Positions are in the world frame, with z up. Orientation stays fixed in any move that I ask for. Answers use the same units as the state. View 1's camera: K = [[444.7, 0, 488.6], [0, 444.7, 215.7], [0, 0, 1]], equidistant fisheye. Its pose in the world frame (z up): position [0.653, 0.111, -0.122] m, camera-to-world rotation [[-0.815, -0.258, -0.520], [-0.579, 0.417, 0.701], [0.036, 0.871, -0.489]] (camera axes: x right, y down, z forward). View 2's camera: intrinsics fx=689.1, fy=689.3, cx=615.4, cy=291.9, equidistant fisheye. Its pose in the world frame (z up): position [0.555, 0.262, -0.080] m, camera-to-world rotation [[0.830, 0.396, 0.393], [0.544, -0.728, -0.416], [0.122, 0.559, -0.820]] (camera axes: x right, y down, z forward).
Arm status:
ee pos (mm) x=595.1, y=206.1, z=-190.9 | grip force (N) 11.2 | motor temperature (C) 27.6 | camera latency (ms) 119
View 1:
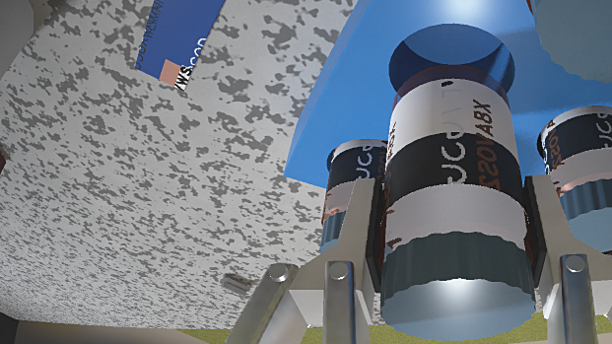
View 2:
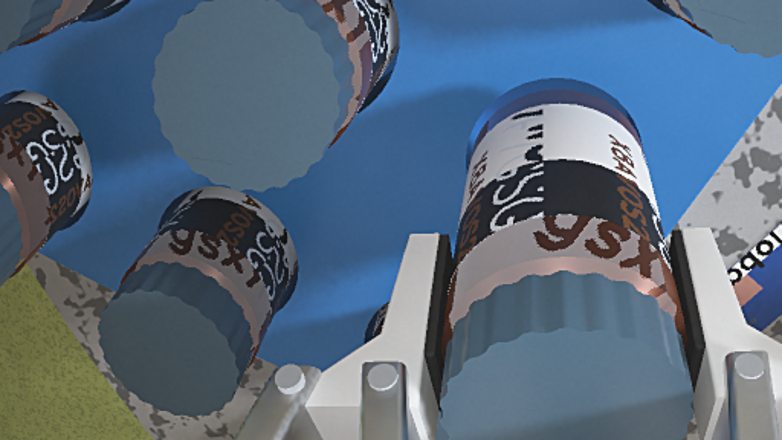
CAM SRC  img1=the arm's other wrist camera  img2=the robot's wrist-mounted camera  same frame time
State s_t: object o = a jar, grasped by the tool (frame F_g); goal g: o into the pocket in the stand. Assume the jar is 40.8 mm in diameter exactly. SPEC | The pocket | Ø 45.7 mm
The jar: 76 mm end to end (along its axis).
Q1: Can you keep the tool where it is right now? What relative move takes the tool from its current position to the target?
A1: x=0.0, y=0.0, z=0.0
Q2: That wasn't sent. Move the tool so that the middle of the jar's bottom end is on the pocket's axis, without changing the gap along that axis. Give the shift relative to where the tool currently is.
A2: x=2.6, y=-4.3, z=0.0
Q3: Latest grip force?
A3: 11.2 N
